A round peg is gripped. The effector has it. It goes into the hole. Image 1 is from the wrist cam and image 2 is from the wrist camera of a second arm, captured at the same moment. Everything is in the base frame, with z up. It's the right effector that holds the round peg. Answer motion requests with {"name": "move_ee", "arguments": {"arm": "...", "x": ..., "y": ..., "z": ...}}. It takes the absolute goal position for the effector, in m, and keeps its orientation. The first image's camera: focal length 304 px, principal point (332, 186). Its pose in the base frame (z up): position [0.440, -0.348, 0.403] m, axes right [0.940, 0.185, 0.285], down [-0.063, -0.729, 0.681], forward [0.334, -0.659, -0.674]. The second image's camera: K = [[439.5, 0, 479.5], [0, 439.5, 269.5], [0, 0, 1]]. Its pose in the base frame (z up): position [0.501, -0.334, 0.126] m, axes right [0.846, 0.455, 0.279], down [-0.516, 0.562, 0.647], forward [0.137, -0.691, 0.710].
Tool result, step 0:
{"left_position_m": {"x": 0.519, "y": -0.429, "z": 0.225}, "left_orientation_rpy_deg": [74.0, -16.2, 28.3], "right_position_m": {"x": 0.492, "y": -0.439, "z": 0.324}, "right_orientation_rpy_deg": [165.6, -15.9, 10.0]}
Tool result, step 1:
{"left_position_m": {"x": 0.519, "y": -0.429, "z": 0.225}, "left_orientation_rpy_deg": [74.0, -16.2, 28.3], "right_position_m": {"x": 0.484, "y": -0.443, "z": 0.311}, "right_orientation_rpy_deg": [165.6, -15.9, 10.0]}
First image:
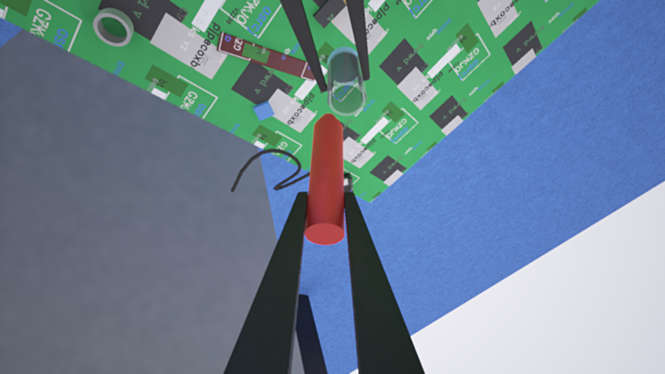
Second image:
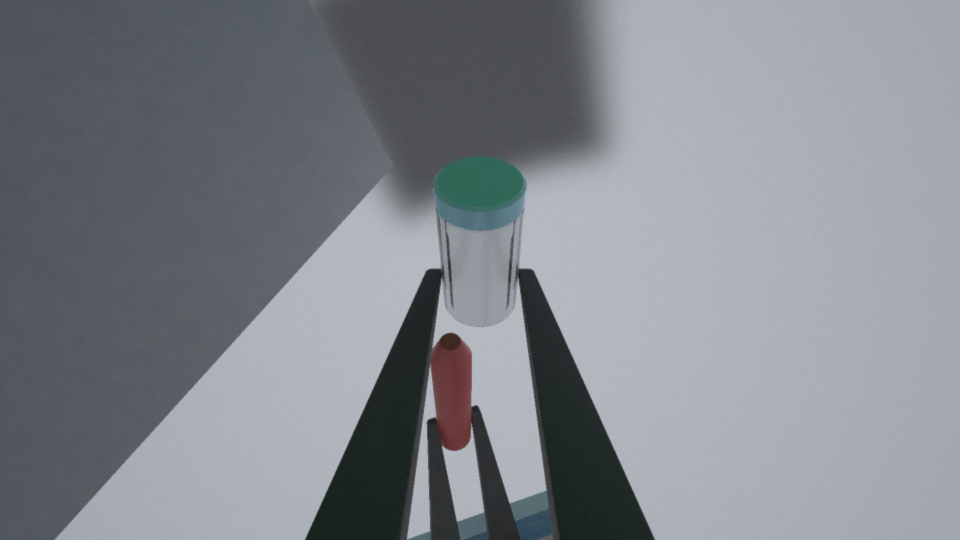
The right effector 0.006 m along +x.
{"name": "move_ee", "arguments": {"arm": "right", "x": 0.490, "y": -0.443, "z": 0.311}}

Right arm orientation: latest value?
[165.6, -15.9, 10.0]
